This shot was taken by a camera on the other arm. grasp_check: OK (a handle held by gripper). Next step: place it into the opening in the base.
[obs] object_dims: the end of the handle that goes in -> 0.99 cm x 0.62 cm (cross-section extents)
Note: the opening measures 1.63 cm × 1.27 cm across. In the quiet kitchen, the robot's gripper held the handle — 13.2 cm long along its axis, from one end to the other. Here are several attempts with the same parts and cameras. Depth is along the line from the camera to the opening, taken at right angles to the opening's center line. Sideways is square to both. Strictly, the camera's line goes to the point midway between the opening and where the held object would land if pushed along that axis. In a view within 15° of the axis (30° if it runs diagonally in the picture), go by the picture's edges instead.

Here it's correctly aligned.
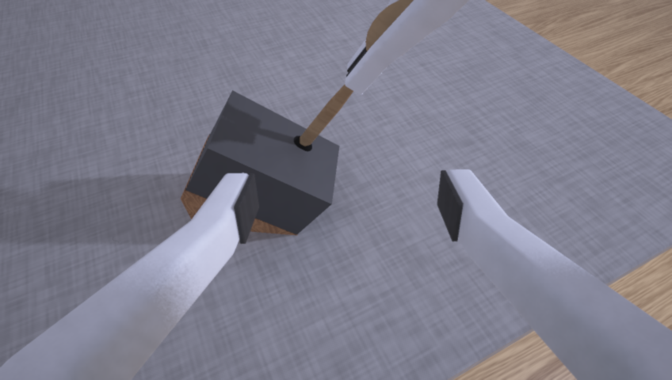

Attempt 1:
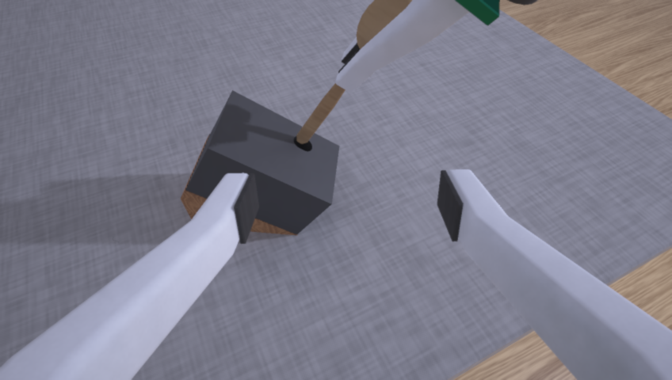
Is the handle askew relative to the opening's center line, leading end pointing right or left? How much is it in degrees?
Right, 1.8°
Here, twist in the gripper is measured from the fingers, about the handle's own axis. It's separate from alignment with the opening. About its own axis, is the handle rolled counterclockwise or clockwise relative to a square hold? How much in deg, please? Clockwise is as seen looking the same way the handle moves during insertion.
Clockwise, 5.7°
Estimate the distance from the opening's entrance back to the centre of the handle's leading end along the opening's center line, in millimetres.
0.8 mm

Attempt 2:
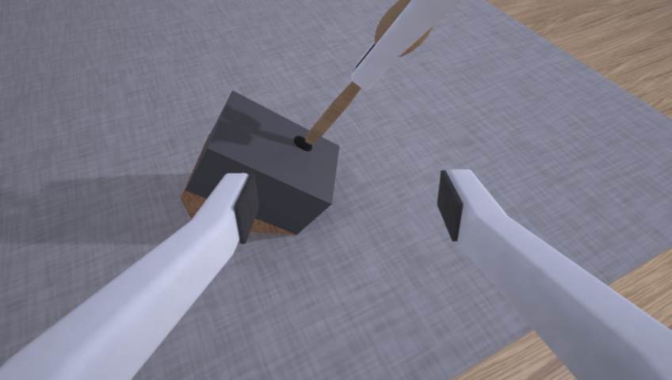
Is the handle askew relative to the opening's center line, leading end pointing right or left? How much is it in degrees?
Left, 0.1°
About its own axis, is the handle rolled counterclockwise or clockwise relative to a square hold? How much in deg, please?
Counterclockwise, 11.2°
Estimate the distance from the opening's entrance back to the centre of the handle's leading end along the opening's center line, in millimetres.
5.6 mm

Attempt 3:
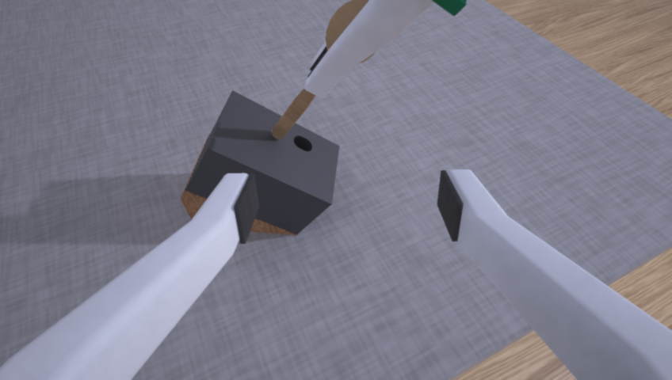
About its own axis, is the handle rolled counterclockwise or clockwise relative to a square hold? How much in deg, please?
Clockwise, 14.9°
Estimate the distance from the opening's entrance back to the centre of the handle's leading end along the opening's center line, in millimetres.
0.5 mm

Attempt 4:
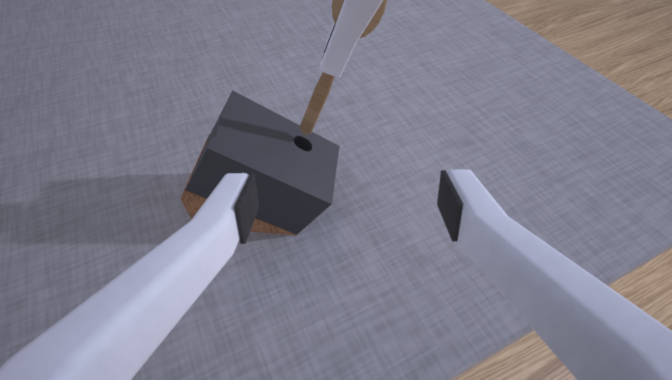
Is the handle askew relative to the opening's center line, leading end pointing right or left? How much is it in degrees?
Right, 9.9°
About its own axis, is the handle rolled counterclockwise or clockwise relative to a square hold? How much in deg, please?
Clockwise, 16.2°
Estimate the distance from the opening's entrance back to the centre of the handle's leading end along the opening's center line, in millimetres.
9.8 mm

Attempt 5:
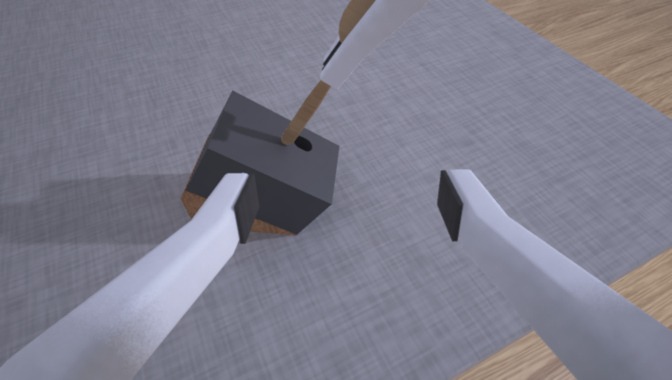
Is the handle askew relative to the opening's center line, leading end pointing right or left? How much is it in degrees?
Right, 2.1°
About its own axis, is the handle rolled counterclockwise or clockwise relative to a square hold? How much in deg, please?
0.0°
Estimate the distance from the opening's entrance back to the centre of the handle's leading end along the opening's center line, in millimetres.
0.3 mm

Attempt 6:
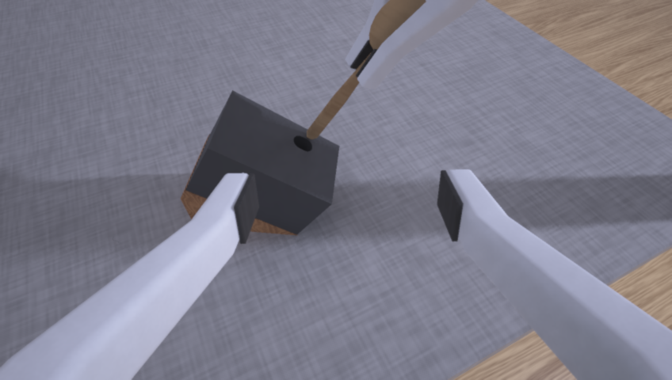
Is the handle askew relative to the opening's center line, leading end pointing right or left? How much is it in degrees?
Right, 1.2°
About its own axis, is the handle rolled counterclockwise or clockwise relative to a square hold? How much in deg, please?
Clockwise, 29.0°
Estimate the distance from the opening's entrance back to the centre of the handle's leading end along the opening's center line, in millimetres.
0.2 mm

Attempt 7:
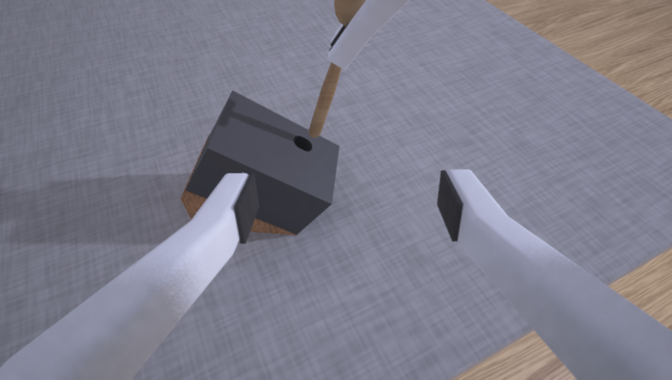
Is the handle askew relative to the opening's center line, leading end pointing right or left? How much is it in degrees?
Right, 16.0°
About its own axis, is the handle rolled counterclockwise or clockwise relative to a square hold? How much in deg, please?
Counterclockwise, 22.1°
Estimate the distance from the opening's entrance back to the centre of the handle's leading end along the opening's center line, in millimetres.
9.3 mm
